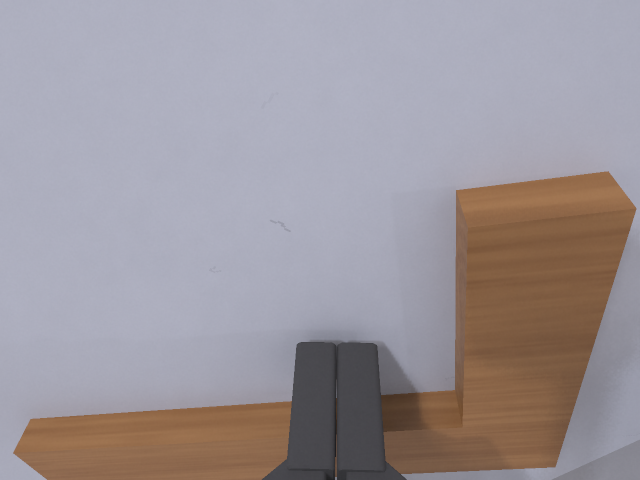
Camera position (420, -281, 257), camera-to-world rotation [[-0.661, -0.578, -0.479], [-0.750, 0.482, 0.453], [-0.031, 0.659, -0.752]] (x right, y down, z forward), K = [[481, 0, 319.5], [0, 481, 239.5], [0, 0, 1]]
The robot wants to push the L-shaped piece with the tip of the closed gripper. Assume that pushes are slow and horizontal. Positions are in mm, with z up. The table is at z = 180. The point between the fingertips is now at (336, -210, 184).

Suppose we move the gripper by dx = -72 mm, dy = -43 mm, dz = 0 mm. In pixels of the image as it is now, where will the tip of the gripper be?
(607, 428)

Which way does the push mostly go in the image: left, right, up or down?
right

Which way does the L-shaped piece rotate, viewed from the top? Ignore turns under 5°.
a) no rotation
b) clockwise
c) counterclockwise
b
